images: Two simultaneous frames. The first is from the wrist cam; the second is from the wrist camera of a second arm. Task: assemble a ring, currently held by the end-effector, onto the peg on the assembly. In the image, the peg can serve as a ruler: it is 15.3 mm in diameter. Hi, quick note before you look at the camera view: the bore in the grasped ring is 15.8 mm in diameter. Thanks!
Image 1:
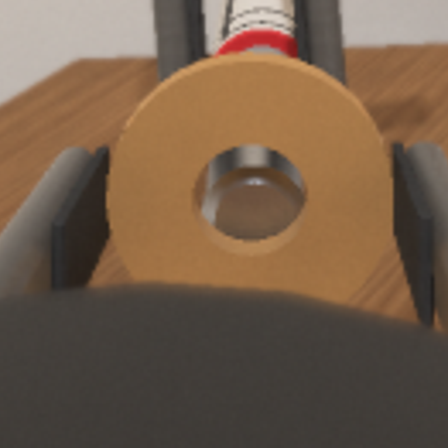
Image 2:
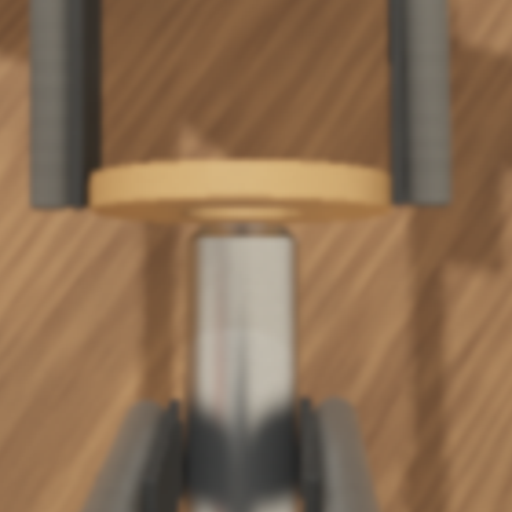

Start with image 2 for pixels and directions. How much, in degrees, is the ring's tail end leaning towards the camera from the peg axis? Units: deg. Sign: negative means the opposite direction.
0
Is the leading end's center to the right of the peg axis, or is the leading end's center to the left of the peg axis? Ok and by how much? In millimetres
0 mm
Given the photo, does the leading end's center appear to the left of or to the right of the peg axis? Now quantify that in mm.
0 mm
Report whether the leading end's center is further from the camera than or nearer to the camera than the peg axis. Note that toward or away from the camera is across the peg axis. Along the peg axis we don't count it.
Nearer
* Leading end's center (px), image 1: (251, 187)
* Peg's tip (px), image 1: (255, 222)
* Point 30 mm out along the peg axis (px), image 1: (249, 334)
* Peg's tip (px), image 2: (242, 226)
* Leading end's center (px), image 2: (241, 213)
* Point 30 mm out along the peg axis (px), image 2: (243, 10)
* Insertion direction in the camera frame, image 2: [0.00, 0.98, -0.19]
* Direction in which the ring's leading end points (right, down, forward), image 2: [0.00, 0.98, -0.19]
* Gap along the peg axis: 1 mm
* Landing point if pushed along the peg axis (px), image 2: (241, 223)
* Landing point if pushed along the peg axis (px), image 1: (251, 183)
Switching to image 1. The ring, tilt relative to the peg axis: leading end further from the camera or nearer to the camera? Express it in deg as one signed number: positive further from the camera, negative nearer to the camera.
0
